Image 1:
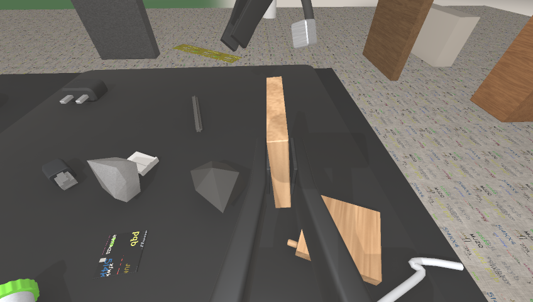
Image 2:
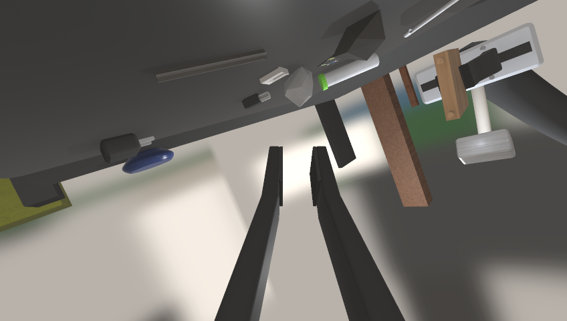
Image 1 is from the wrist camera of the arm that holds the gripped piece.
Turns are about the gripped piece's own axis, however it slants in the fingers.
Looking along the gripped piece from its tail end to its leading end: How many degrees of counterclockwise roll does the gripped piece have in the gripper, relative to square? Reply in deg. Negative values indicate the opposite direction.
+6
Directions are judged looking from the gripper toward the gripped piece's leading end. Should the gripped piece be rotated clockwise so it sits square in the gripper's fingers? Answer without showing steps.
Yes
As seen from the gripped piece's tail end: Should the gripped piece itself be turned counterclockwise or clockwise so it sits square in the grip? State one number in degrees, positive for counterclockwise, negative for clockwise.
-6
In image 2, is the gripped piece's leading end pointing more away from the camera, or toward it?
Toward
